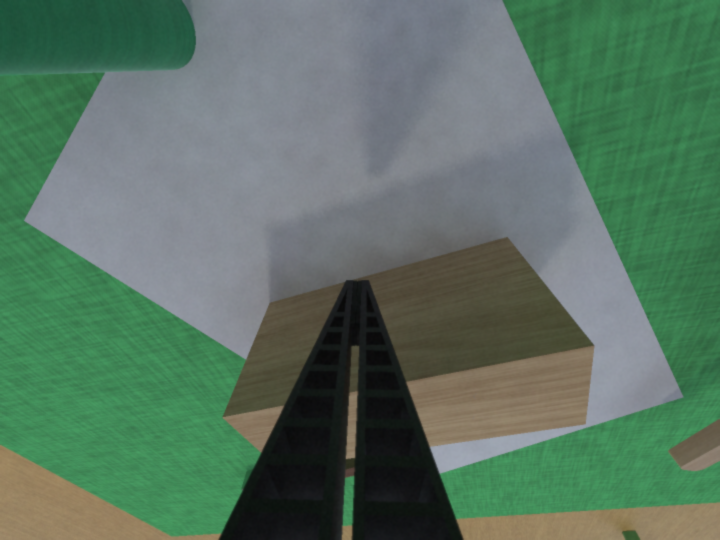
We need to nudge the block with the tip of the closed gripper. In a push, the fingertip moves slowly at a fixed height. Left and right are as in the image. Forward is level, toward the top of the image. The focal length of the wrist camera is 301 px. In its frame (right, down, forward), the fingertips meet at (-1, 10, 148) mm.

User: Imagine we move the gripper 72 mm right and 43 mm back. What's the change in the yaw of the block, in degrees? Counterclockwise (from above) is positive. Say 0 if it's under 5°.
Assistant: -24

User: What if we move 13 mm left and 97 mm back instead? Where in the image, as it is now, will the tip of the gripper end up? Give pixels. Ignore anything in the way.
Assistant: (339, 403)

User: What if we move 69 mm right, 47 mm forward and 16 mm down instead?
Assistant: (514, 187)

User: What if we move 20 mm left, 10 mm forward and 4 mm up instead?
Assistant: (314, 278)

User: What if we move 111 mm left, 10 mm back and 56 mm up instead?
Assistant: (49, 403)
